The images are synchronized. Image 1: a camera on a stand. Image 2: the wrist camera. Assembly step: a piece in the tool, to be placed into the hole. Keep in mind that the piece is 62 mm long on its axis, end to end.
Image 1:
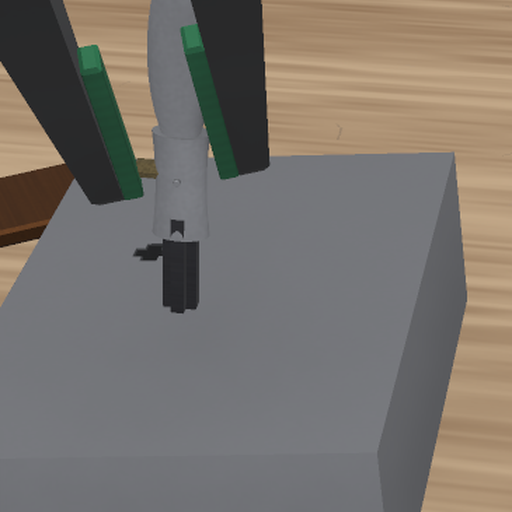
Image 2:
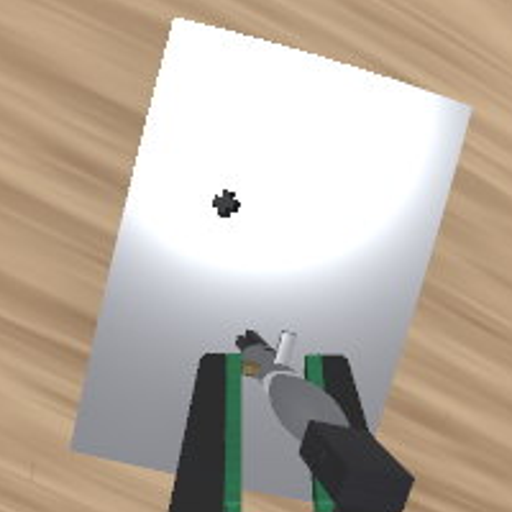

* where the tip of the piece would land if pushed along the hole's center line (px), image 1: (185, 332)
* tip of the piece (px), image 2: (247, 341)
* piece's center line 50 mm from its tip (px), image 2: (339, 448)
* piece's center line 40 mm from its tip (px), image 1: (181, 25)
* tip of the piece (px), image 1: (181, 305)
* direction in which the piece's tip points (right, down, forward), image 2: [-0.21, -0.28, 0.94]
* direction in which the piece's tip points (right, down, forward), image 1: [-0.09, 0.90, 0.43]
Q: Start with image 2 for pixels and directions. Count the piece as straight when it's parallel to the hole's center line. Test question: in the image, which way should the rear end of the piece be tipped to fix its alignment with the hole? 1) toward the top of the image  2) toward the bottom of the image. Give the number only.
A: 1
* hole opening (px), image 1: (152, 252)
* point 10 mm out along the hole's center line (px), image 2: (230, 208)
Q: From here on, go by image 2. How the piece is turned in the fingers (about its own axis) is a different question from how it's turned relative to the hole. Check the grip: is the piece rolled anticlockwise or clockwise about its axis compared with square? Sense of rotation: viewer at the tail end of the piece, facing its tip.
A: clockwise
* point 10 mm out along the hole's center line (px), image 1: (142, 188)
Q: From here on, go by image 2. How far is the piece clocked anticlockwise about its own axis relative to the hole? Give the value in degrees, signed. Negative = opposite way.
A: -0.9
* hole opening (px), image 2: (226, 204)
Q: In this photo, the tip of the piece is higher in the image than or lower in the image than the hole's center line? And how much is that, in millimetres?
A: lower, 24.2 mm
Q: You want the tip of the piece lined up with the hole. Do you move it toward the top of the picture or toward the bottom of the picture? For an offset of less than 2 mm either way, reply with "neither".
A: up
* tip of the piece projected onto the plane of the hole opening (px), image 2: (245, 336)
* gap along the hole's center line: 4.1 mm
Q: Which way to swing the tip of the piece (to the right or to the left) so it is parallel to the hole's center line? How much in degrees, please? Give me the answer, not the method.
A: right, 7.2°
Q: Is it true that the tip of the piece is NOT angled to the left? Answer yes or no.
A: no
